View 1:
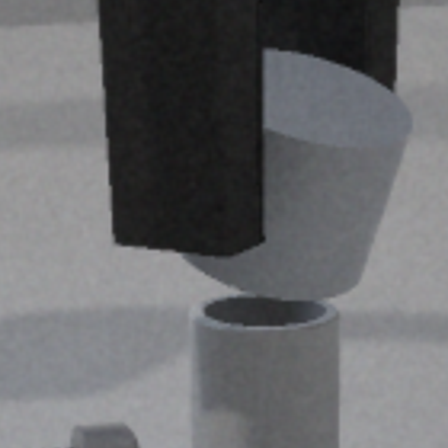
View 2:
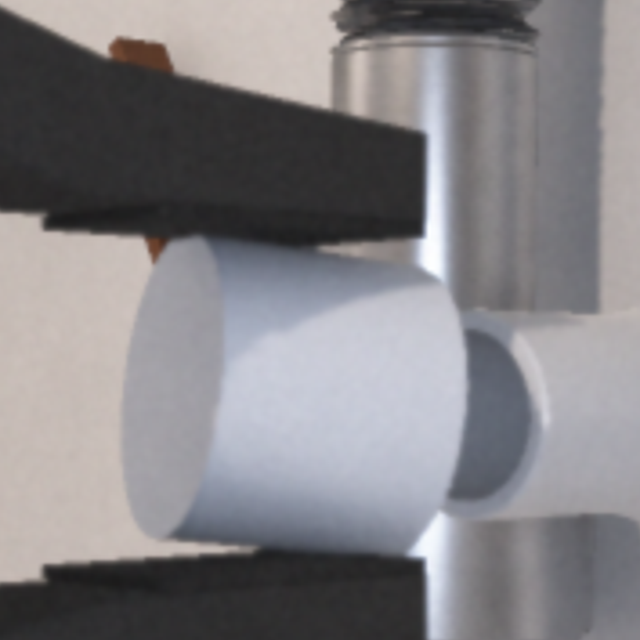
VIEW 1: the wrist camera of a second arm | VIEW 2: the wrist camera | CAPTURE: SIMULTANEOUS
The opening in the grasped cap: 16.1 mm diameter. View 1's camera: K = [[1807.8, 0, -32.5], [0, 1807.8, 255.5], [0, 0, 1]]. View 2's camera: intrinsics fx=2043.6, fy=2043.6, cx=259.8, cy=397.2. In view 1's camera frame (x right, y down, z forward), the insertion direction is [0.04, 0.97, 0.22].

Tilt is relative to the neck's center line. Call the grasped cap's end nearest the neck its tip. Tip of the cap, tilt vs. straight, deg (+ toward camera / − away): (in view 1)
-16°
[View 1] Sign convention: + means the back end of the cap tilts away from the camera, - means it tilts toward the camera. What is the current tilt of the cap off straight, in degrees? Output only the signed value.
-16
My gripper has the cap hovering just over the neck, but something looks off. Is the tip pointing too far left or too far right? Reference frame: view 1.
Too far left.
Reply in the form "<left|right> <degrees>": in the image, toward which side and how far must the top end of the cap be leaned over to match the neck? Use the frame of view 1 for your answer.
left 15
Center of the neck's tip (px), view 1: (264,310)
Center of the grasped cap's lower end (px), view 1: (262,247)
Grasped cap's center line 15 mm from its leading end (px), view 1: (303,111)
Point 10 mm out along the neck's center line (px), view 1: (263,211)
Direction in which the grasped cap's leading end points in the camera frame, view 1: [-0.18, 0.85, 0.50]
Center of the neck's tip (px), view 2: (464,415)
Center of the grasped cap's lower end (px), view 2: (400,412)
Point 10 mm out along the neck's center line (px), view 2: (362,415)
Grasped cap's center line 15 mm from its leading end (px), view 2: (192,388)
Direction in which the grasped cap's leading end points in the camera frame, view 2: [0.93, 0.11, 0.36]
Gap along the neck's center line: 6.5 mm
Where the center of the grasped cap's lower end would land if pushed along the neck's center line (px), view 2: (465,412)
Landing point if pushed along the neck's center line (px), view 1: (262,310)
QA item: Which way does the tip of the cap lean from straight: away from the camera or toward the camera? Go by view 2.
The tip leans 21° toward the camera.
